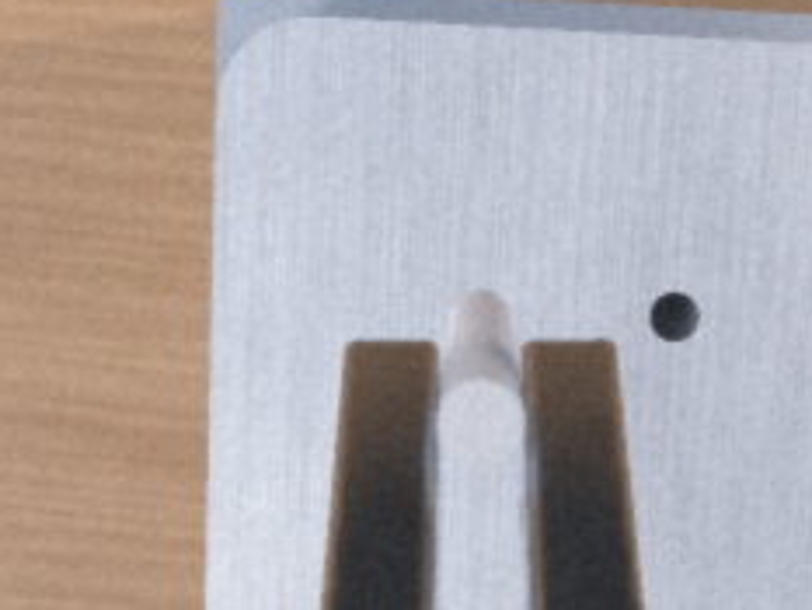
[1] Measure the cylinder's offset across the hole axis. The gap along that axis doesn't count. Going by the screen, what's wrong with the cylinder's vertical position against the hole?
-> It's high

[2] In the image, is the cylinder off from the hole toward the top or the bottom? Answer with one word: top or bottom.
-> top

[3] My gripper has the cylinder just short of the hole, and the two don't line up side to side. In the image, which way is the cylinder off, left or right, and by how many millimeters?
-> Left, 21 mm
